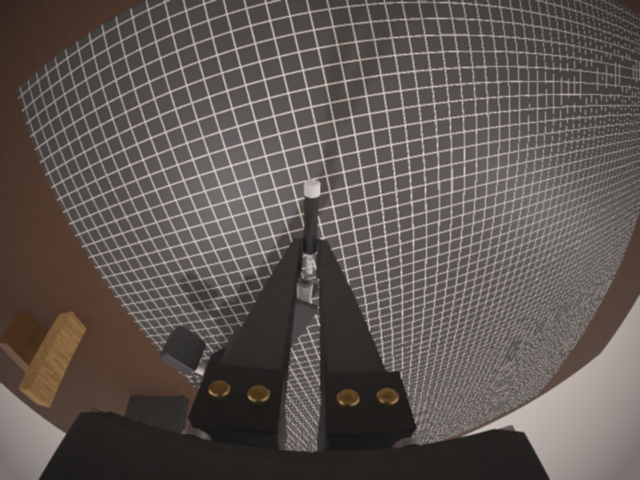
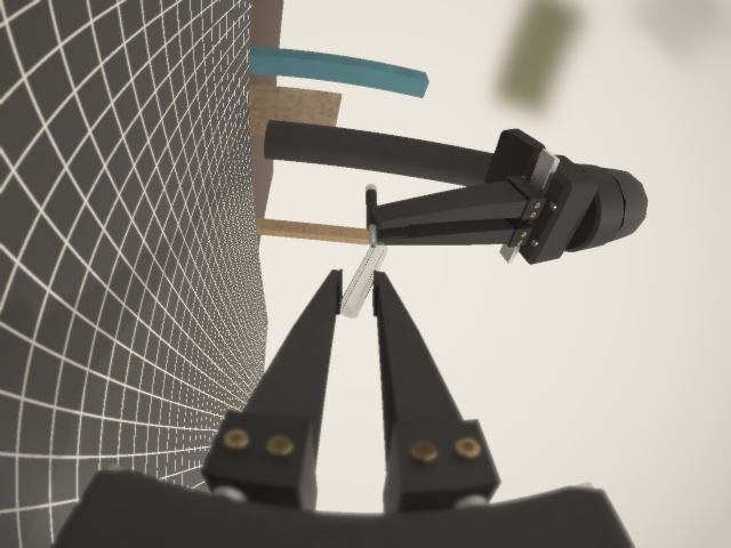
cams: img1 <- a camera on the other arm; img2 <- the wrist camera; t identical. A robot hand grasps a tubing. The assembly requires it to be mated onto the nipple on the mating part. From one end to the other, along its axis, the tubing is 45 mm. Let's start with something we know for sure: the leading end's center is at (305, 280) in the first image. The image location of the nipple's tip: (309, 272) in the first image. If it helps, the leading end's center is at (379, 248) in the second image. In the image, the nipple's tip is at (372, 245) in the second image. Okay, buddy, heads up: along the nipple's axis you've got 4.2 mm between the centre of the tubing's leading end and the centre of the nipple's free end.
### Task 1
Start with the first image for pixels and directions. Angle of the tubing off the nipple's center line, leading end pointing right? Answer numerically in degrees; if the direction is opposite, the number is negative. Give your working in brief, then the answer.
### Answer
Leading end at (305, 280)
30 mm back along its center line: (304, 299)
If it were straight, that would be at (304, 312)
The difference has a component of 1.0 px left
At about 1.49 px/mm, that's 1.0 / 1.49 = 0.7 mm
Its rear end leans asin(0.7 / 30) = 1° that way, so its leading end points right
Answer: 1
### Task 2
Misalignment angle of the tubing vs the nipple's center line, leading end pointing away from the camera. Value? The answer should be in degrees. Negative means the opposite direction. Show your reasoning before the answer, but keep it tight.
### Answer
Leading end at (305, 280)
30 mm back along its center line: (304, 299)
If it were straight, that would be at (304, 312)
The difference has a component of 11.6 px away from the camera
At about 1.13 px/mm, that's 11.6 / 1.13 = 10.3 mm
Its rear end leans asin(10.3 / 30) = 20° that way, so its leading end points toward the camera
Answer: -20
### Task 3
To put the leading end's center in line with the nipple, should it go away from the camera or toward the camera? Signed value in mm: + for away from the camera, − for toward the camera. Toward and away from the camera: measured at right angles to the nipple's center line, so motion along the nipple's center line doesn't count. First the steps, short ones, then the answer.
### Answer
The first image: leading end at (305, 280), nipple at (309, 272)
The second image: leading end at (379, 248), nipple at (372, 245)
Let g be the gap along the axis, d the offset away from the first image's camera, and s the offset to the right in the first image
s ≈ -2.3 mm
In the first image it looks 5.2 mm out along the axis: 0.73 g - 0.69 d - 0.01 s = 5.2
In the second image it looks 3.4 mm across the axis (right is positive): -0.99 d - 0.14 s = 3.4
Solving: g = 4.2 mm, d = -3.1 mm
Answer: 3.1
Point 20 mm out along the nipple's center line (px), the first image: (308, 294)
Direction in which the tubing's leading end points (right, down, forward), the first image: [0.06, -0.59, -0.80]
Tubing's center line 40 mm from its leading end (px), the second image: (351, 302)
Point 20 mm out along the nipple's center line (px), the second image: (373, 273)
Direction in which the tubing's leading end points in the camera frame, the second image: [0.34, -0.62, 0.71]
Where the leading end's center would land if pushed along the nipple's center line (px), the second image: (379, 243)
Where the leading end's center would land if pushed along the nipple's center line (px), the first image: (305, 275)
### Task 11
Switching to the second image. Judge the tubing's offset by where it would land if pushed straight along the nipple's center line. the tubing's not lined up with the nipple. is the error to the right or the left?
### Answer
to the right
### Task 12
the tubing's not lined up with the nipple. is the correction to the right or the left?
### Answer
to the left
